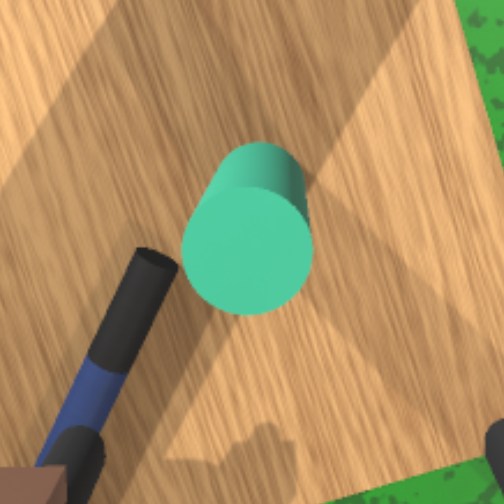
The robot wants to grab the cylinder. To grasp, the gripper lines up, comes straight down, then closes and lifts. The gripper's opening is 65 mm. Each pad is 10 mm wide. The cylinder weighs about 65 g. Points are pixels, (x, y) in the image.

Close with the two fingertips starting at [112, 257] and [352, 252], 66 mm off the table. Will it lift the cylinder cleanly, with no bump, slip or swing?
Yes
